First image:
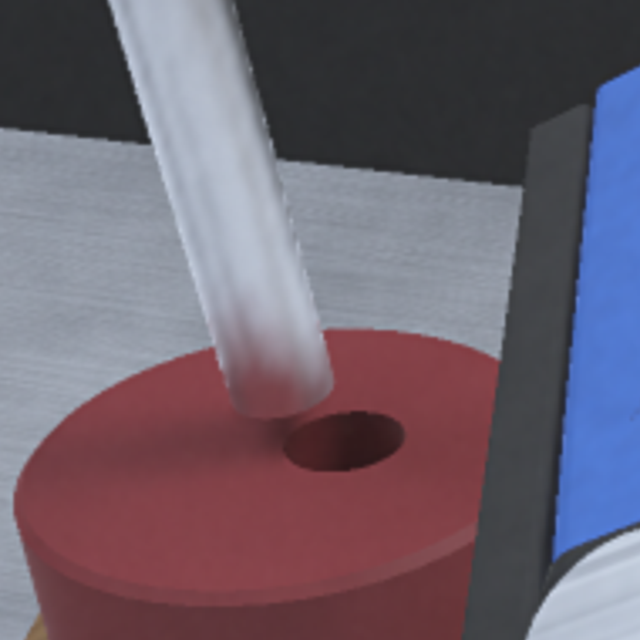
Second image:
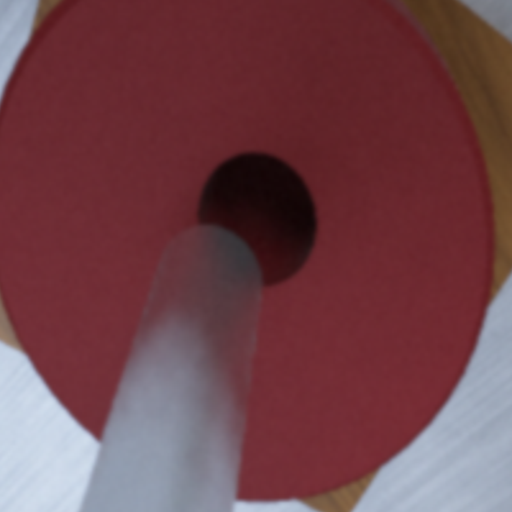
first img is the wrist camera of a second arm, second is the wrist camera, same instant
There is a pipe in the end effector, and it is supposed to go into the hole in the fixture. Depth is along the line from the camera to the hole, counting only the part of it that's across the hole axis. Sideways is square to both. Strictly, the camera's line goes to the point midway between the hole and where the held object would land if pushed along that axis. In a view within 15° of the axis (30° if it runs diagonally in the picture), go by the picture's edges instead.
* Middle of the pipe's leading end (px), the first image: (282, 389)
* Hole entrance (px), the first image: (344, 441)
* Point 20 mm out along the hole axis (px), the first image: (324, 323)
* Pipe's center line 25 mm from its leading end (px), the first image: (241, 244)
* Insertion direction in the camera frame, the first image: [0.03, 0.84, 0.54]
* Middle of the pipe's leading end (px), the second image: (210, 281)
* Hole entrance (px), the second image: (257, 222)
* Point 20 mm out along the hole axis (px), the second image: (243, 261)
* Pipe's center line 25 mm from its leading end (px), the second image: (193, 358)
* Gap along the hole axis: 8 mm
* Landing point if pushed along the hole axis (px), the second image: (216, 266)
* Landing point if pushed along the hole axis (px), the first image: (291, 433)
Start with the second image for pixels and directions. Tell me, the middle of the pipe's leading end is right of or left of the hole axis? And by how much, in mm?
3 mm left
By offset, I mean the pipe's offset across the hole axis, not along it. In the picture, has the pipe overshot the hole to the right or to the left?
It has overshot to the left.
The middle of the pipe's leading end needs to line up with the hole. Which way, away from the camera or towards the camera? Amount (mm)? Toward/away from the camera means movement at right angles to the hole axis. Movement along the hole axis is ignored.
9 mm towards
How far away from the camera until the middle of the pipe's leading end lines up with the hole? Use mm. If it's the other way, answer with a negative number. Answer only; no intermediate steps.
-9
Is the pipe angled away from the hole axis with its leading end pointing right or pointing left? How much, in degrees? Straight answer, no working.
3.9° left
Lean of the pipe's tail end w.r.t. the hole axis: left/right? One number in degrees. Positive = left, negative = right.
-3.9
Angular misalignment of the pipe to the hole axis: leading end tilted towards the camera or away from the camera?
Towards
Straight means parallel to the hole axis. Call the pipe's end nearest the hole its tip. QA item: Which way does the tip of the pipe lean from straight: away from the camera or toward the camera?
The tip leans 3.7° toward the camera.
